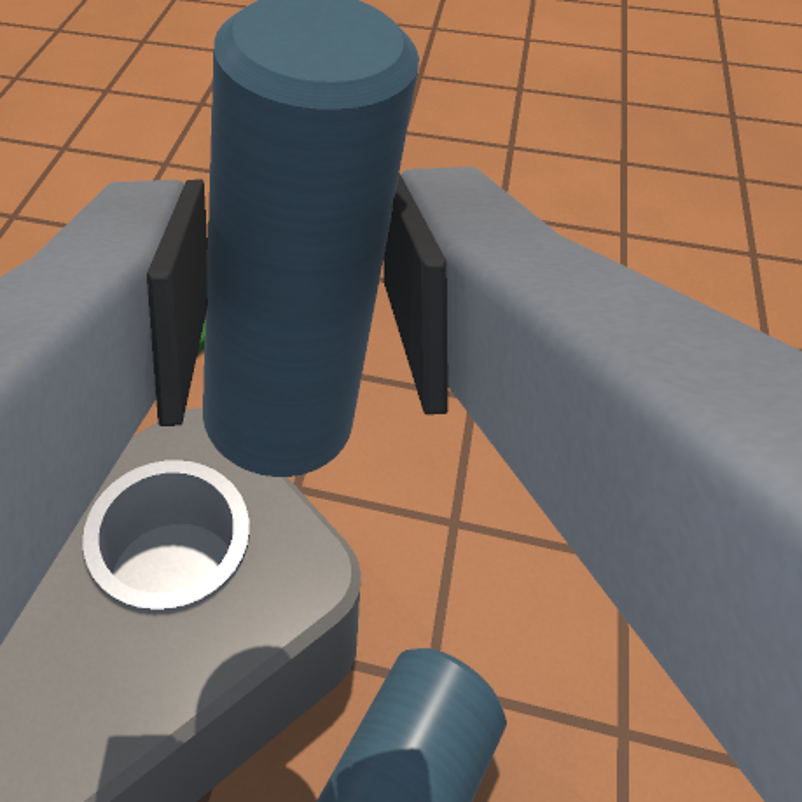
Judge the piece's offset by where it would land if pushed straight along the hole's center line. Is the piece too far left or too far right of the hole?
right

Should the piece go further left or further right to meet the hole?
left

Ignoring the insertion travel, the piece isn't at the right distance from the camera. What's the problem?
It's too close to the camera.

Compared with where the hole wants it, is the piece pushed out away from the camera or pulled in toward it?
Pulled in

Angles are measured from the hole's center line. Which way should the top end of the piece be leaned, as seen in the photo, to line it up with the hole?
Left

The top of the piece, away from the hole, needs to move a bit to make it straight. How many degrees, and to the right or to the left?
4.8° to the left

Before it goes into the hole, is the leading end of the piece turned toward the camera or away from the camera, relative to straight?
away

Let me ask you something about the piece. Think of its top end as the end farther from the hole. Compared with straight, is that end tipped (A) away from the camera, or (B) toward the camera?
B
